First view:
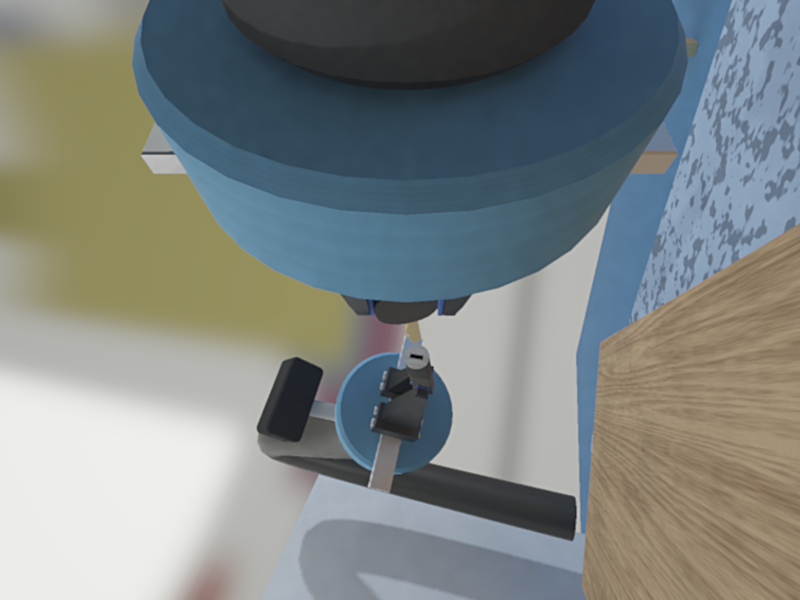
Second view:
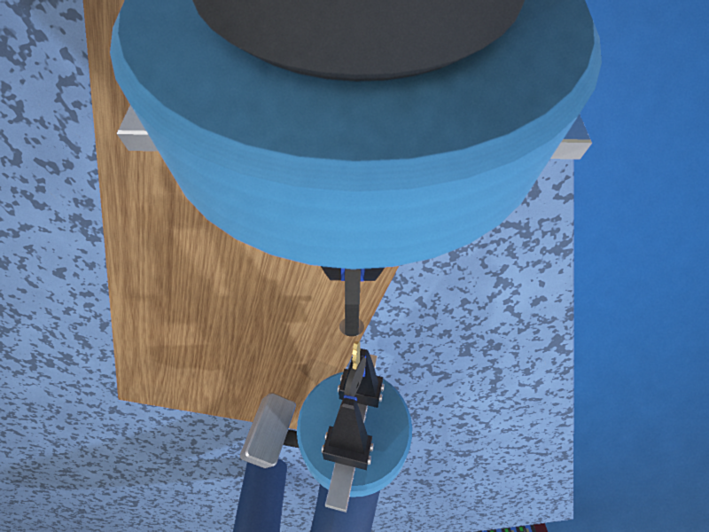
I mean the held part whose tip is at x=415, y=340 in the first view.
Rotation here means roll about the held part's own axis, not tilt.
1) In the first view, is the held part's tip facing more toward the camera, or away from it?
away
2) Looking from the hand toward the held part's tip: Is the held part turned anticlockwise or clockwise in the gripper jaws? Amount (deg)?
10.3° anticlockwise
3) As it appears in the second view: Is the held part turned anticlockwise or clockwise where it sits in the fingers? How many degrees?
10.3° clockwise
